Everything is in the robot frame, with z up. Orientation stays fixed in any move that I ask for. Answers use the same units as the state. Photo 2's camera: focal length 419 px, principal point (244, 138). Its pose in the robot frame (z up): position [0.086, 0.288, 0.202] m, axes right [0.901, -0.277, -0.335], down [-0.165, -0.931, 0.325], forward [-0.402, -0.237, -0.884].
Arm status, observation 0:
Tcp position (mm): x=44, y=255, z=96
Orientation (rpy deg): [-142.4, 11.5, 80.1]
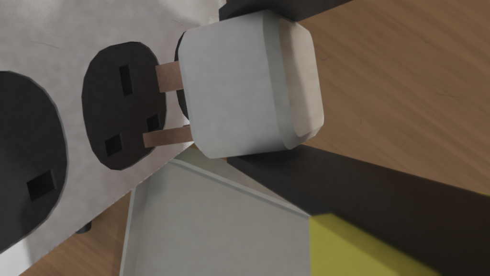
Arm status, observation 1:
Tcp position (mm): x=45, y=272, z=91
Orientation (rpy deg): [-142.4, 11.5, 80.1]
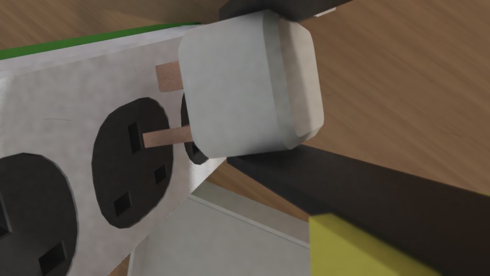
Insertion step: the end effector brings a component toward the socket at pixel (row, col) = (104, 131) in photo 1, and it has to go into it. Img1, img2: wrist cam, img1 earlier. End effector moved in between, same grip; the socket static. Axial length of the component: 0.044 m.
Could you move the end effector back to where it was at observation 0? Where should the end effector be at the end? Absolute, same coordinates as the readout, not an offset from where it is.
x=44, y=255, z=96
